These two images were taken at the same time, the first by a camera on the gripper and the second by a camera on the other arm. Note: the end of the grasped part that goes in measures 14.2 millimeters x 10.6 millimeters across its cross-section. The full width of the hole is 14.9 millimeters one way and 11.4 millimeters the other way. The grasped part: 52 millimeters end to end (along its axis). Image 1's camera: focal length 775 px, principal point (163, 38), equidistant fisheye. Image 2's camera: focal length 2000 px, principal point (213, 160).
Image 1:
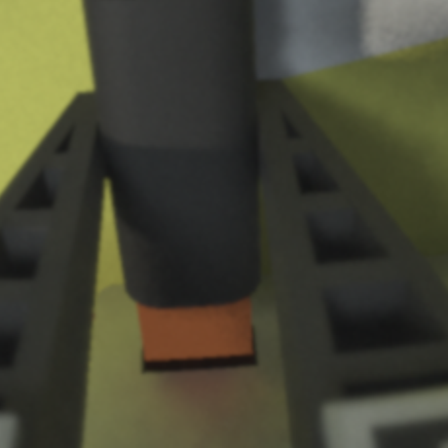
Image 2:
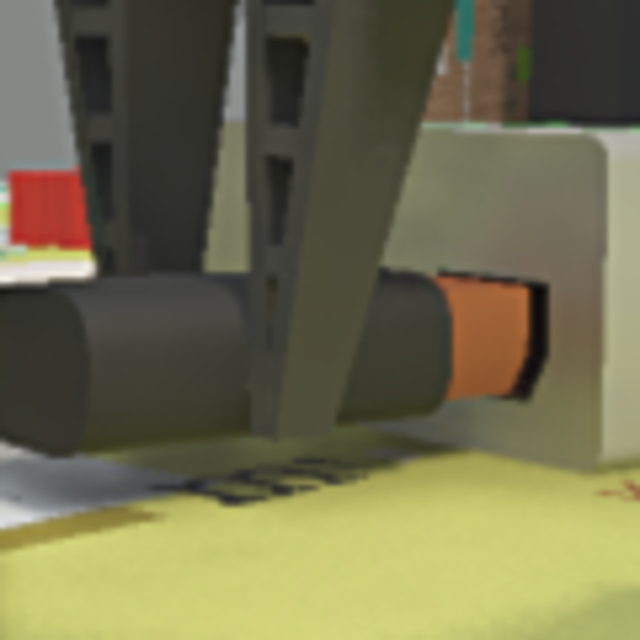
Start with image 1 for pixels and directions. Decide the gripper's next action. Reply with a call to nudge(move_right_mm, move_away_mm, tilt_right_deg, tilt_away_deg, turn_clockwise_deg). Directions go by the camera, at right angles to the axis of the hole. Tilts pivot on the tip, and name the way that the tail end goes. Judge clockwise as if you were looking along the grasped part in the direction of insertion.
nudge(0.0, 0.4, 0, 0, 0)
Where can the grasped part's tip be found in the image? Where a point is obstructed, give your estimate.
(197, 329)
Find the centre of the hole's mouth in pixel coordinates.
(198, 337)
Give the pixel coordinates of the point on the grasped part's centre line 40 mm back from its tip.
(175, 76)
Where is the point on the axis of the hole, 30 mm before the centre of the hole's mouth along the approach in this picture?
(182, 165)
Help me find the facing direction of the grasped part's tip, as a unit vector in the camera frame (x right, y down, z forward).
[0.08, 0.90, 0.43]
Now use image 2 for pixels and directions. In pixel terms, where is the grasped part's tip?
(476, 333)
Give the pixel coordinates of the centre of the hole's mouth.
(491, 336)
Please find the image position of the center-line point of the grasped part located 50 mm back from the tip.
(56, 367)
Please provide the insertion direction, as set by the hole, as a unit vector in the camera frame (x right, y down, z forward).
[0.79, 0.00, 0.61]
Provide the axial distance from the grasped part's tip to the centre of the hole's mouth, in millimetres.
2.1 mm
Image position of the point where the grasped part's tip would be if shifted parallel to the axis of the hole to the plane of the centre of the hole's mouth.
(491, 332)
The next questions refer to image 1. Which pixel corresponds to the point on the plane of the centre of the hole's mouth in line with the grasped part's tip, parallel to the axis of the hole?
(198, 339)
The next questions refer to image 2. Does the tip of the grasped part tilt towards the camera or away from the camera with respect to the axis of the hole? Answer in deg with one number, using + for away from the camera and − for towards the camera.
0
